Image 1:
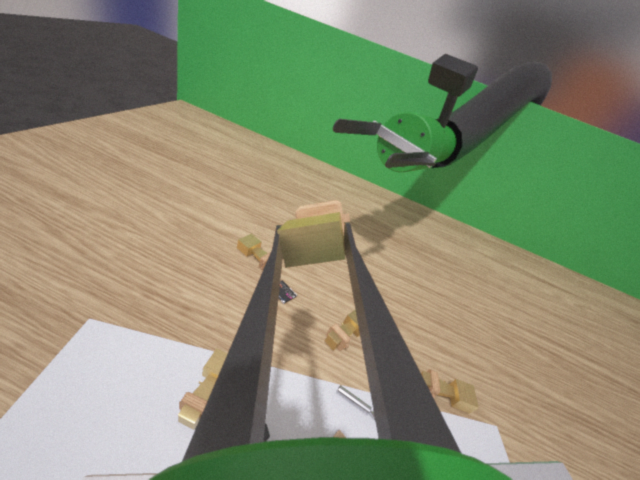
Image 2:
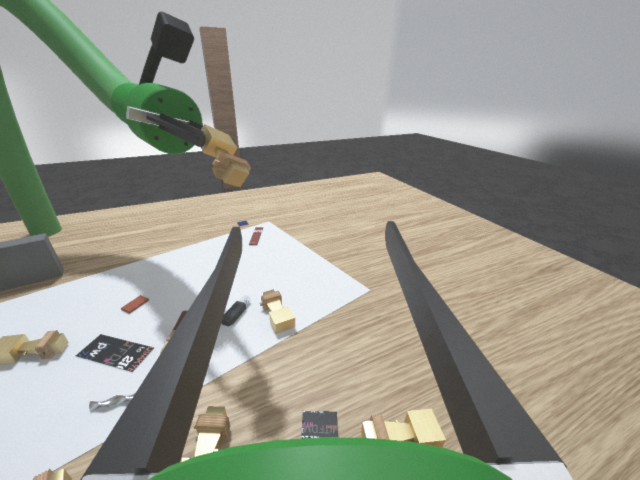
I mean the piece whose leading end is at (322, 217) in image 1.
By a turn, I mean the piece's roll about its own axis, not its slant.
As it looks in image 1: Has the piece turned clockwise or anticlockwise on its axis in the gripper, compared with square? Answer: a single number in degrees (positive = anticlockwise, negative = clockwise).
8
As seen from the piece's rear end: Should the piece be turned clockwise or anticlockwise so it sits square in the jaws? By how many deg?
8° clockwise
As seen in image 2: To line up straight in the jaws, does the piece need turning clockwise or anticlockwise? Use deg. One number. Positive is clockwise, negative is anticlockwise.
-8
